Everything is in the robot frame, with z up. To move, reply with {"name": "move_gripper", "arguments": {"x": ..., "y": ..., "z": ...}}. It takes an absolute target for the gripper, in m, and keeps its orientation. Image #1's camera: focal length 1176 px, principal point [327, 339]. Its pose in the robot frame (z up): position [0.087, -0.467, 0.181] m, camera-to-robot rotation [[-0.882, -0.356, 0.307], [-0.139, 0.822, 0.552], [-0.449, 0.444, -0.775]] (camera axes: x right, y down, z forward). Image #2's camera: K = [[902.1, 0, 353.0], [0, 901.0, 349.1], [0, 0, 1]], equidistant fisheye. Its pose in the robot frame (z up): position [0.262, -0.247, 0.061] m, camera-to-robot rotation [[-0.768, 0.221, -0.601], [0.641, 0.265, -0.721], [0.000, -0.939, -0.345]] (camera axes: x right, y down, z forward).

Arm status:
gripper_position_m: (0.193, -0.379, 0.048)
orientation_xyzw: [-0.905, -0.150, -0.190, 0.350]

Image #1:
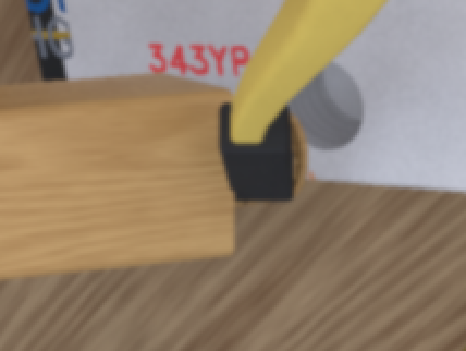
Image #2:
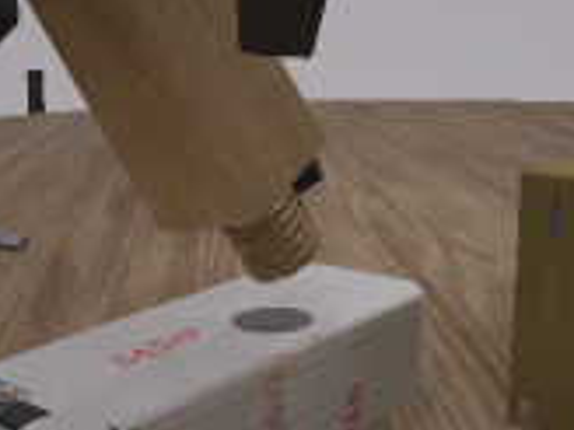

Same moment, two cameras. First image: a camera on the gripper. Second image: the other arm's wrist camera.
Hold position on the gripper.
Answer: {"name": "move_gripper", "arguments": {"x": 0.193, "y": -0.379, "z": 0.048}}

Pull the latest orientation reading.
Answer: [-0.905, -0.150, -0.190, 0.350]
